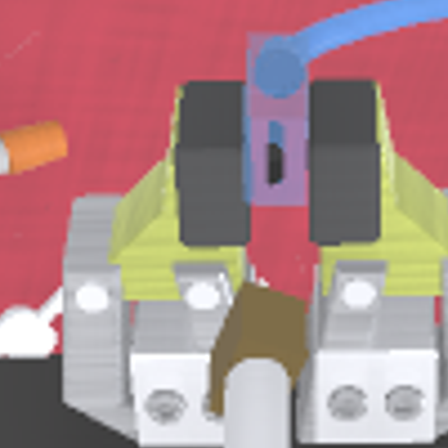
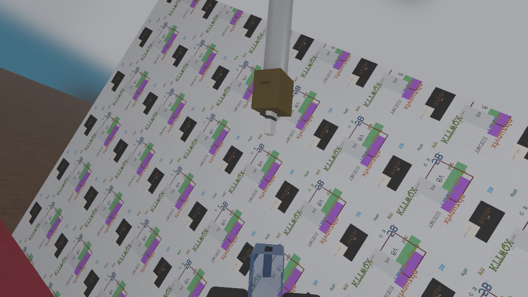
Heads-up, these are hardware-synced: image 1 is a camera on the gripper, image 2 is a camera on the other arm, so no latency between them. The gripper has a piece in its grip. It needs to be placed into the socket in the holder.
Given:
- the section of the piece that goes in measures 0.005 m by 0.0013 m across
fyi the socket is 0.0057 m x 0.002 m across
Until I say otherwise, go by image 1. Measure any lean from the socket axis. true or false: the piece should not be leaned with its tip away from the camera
false
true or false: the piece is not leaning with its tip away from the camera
true
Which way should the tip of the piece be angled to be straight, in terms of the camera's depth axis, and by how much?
Away from the camera, 2.3°
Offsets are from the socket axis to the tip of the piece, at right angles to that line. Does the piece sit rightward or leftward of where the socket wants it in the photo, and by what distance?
Leftward, 1 mm
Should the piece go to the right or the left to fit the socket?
It should go to the right.
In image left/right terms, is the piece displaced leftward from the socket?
Yes
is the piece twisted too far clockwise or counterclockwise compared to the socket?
clockwise
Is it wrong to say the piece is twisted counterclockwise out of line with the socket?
Yes
